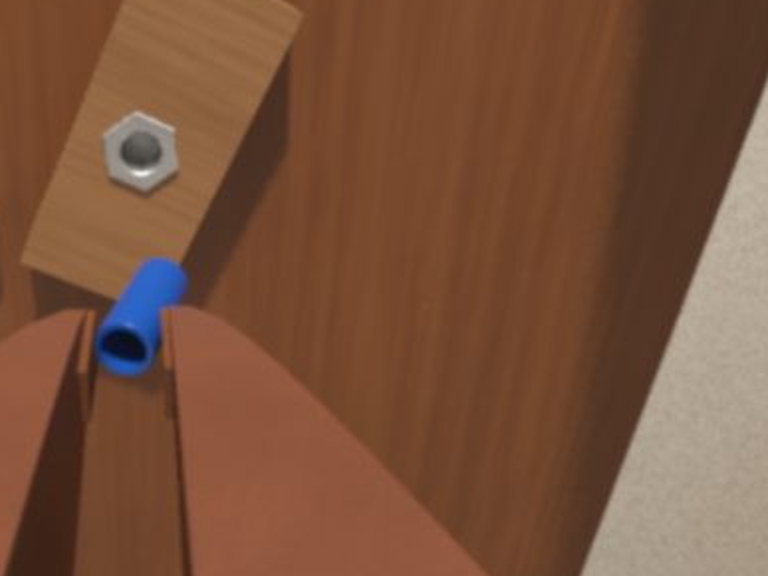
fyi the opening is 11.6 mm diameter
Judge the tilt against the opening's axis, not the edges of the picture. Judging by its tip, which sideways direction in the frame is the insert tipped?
Right
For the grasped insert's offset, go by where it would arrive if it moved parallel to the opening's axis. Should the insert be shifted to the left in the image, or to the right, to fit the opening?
It should be shifted to the left.
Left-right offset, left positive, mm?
-4 mm
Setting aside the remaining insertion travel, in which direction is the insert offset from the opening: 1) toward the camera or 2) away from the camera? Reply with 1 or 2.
2
